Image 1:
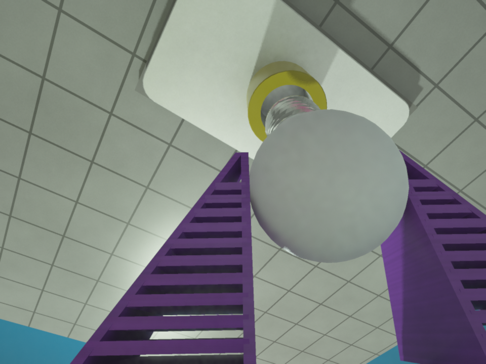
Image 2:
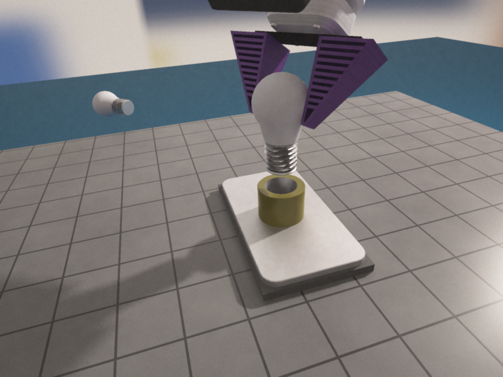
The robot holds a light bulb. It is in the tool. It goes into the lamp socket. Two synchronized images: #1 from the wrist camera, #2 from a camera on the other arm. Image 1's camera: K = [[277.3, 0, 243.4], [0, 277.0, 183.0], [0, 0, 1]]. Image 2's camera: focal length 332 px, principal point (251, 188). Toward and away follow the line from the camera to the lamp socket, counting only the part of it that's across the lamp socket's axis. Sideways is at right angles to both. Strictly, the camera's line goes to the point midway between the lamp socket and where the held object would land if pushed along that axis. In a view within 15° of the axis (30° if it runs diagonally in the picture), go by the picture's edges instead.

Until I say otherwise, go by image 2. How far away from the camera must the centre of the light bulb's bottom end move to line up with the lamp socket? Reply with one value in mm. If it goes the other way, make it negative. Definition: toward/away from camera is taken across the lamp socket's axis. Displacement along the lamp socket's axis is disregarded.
+0.2
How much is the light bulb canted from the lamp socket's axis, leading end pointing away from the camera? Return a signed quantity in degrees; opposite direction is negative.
0
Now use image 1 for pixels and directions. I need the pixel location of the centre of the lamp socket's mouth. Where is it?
(287, 112)
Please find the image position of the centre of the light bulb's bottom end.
(292, 122)
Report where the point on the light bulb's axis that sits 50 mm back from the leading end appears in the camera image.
(319, 179)
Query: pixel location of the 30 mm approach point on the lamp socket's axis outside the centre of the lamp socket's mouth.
(298, 135)
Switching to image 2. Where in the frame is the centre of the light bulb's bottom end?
(280, 168)
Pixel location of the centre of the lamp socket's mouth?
(281, 185)
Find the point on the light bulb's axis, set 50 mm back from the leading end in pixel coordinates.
(280, 107)
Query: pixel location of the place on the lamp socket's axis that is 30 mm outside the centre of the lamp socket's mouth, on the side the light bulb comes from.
(281, 152)
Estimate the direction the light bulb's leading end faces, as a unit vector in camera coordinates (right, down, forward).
[0.05, 0.84, 0.53]
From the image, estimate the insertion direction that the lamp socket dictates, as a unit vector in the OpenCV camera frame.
[0.05, 0.85, 0.53]
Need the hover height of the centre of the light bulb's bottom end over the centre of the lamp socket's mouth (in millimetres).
16.3 mm
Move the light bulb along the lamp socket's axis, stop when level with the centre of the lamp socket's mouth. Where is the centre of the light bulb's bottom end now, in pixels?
(280, 185)
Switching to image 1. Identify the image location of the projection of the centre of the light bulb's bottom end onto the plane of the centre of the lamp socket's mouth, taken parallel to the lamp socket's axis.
(287, 111)
